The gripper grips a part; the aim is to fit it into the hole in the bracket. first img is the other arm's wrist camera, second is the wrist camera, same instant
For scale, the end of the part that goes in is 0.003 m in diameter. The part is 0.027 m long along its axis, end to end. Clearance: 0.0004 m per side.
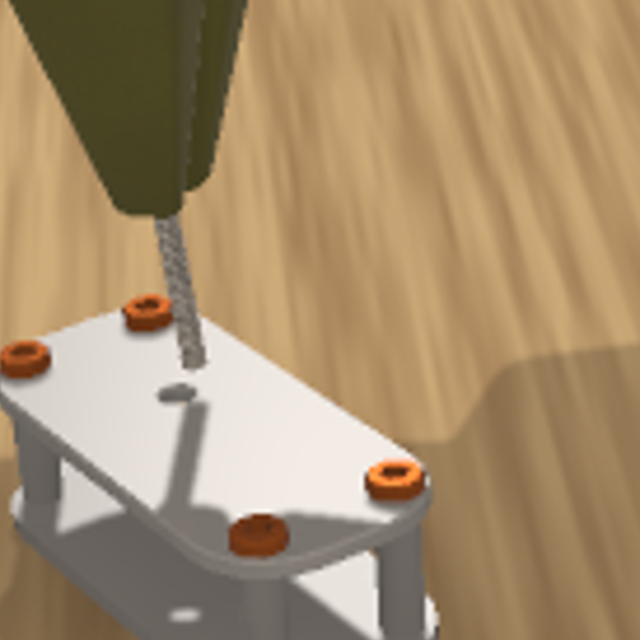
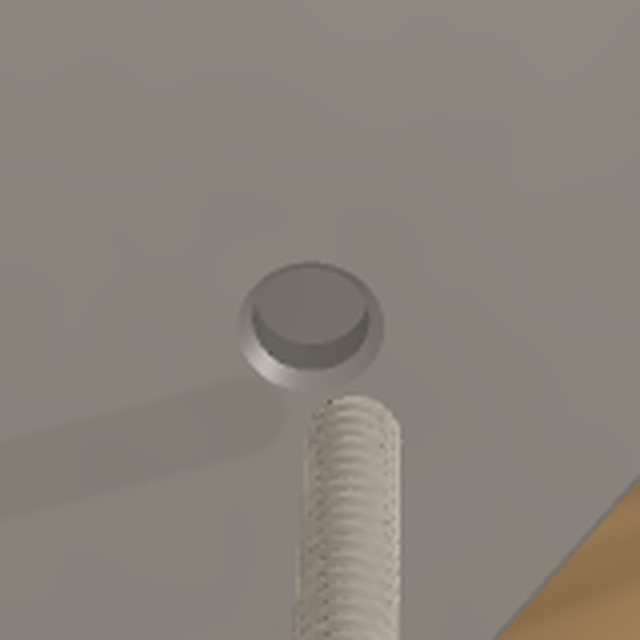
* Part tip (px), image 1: [195, 365]
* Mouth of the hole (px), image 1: [176, 394]
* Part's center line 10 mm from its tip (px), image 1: [179, 284]
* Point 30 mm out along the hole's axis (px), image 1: [150, 143]
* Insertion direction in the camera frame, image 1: [0.15, 0.79, 0.60]
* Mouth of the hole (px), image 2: [310, 327]
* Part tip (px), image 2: [353, 433]
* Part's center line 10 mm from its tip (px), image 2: [346, 607]
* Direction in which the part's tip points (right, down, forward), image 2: [0.03, -0.24, 0.97]
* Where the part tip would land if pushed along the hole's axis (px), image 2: [353, 379]
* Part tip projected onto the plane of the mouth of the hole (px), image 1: [197, 389]

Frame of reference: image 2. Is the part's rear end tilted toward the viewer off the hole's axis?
Yes

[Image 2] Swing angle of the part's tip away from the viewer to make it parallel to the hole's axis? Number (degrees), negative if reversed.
-5

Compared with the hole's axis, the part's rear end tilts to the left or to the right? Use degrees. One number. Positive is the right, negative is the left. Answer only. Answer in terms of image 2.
-1

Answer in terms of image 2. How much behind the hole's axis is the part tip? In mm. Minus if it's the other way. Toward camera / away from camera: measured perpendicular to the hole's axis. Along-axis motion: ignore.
2

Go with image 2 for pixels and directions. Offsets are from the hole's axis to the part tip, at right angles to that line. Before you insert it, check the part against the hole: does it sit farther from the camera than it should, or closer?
Farther
